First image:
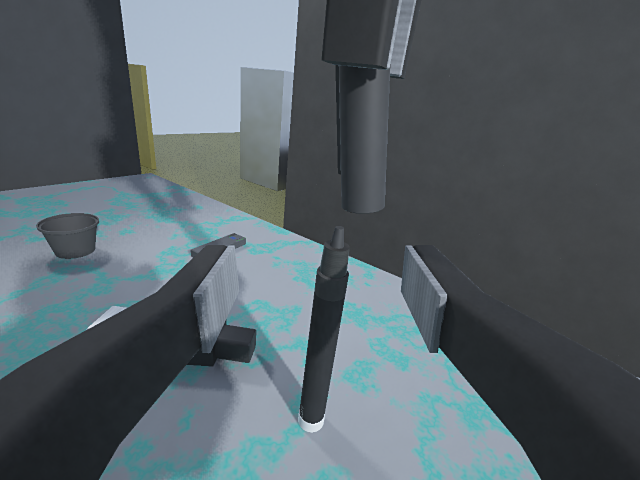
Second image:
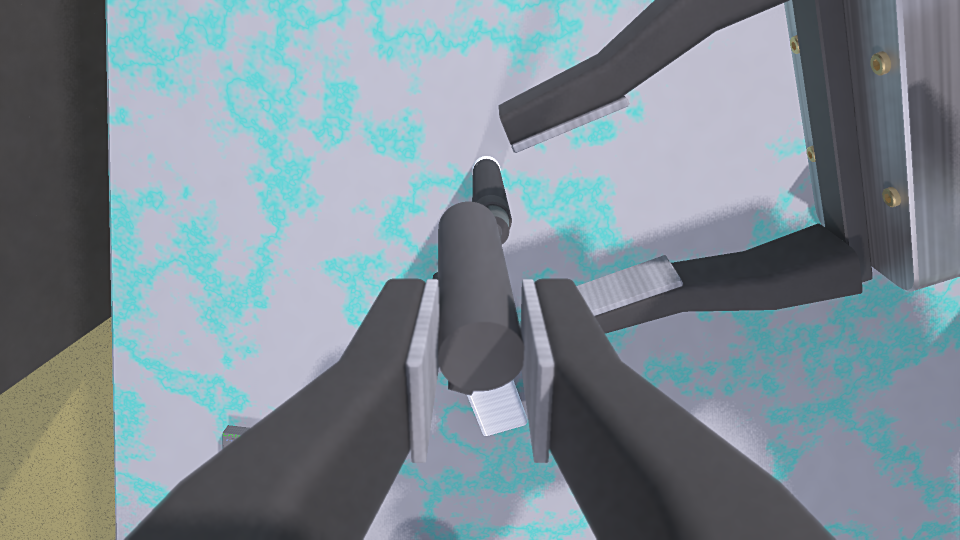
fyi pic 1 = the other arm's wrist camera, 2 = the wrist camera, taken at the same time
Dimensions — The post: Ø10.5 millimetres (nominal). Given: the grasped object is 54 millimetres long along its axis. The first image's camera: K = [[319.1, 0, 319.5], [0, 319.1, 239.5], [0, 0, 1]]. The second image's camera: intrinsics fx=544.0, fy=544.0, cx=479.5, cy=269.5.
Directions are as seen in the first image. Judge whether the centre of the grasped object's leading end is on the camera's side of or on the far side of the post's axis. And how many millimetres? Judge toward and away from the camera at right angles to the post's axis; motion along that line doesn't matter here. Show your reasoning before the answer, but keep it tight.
The first image: leading end at (362, 206), post at (339, 227)
The second image: leading end at (467, 228), post at (494, 239)
Let g be the gap along the axis, d the offset away from the first image's camera, and s the offset to the right in the first image
s ≈ 7.0 mm
In the first image it looks 8.7 mm out along the axis: 0.93 g + 0.37 d - 0.01 s = 8.7
In the second image it looks -6.5 mm across the axis (right is positive): -0.99 d - 0.15 s = -6.5
Solving: g = 7.2 mm, d = 5.5 mm
Final answer: 5.5 mm to the far side

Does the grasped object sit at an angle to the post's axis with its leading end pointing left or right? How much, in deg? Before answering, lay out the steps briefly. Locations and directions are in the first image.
Leading end at (362, 206)
30 mm back along its center line: (363, 118)
If it were straight, that would be at (378, 118)
The difference has a component of 14.6 px left
At about 3.11 px/mm, that's 14.6 / 3.11 = 4.7 mm
Its tail end leans asin(4.7 / 30) = 9° that way, so its leading end points right
Final answer: 9 degrees right
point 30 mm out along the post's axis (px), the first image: (352, 141)
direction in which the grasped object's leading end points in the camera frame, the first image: [0.05, 0.91, 0.41]
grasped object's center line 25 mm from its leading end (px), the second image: (473, 276)
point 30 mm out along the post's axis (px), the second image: (498, 279)
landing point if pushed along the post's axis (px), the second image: (468, 221)
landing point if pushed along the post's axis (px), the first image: (359, 225)

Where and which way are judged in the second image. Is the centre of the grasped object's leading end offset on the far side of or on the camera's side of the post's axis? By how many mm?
5.6 mm to the camera's side
